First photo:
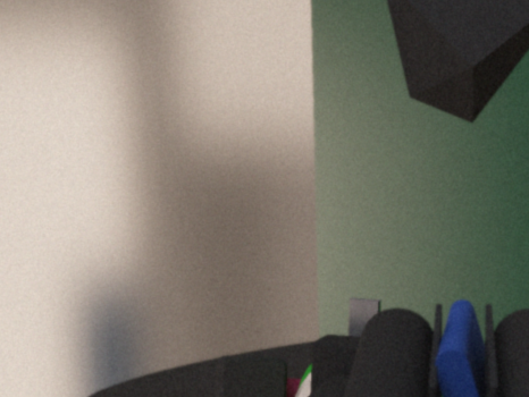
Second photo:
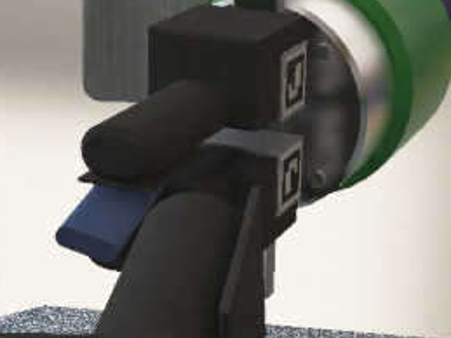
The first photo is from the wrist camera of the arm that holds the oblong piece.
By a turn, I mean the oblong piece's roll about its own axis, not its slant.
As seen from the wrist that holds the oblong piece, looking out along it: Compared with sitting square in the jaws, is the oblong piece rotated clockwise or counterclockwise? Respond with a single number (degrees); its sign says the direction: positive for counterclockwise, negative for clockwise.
16

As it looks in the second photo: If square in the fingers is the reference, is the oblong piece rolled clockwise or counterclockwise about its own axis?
Clockwise

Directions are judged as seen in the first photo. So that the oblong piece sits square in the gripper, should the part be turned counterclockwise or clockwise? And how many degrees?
Clockwise, 16 degrees
